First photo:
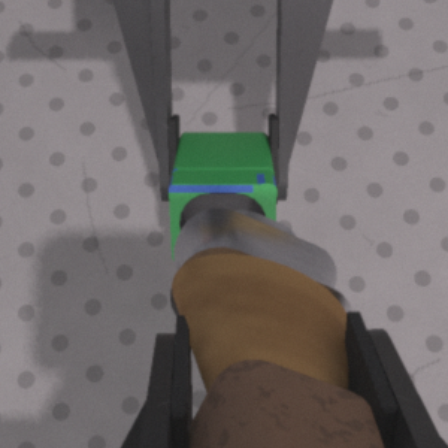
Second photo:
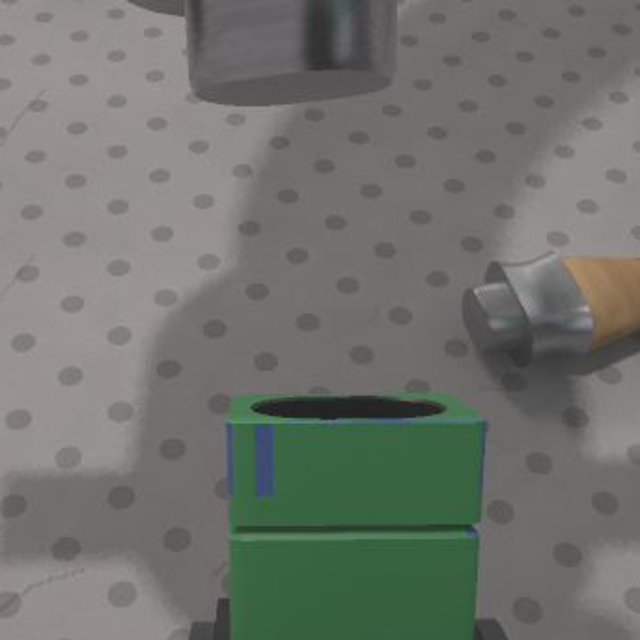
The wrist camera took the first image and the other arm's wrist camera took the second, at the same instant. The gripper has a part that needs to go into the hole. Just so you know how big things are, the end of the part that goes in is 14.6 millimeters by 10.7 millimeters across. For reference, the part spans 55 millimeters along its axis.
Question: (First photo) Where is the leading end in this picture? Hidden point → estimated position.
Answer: (253, 245)

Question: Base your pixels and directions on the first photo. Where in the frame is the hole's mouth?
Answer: (223, 224)

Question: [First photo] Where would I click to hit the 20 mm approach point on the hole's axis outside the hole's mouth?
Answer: (221, 273)

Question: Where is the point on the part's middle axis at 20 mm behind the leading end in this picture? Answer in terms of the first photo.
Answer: (263, 311)

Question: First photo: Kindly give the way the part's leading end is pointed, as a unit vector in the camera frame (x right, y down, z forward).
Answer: [-0.03, -0.44, 0.90]

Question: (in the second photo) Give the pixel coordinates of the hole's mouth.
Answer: (348, 406)

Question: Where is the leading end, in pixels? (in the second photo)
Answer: (292, 89)

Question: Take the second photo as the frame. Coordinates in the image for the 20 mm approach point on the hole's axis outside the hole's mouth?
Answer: (352, 152)

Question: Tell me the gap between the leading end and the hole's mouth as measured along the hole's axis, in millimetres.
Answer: 23.3

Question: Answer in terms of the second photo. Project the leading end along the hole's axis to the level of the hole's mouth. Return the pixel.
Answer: (292, 420)

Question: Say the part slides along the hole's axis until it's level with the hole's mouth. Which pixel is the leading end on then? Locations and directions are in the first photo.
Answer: (249, 191)

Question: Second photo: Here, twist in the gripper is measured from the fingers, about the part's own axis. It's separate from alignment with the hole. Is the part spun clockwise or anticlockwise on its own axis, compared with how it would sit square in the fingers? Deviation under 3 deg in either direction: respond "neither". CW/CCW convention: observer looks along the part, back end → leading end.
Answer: Clockwise

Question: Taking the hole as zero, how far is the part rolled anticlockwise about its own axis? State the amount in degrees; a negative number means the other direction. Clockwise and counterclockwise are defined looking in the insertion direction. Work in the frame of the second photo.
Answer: -25

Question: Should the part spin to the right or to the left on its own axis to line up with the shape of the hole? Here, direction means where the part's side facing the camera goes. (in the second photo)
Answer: Right

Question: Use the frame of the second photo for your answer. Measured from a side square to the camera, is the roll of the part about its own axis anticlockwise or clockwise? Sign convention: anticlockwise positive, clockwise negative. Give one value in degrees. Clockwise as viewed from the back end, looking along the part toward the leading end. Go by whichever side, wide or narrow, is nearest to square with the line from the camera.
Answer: -23

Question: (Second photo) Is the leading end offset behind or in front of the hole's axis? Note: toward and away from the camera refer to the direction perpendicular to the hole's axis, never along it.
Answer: In front

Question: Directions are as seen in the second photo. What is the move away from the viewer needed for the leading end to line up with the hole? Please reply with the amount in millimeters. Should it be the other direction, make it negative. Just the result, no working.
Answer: 7.0

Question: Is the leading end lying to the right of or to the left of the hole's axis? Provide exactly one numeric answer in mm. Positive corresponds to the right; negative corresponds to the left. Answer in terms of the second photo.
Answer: -4.5

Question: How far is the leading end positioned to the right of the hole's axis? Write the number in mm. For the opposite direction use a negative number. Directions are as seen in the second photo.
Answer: -4.5
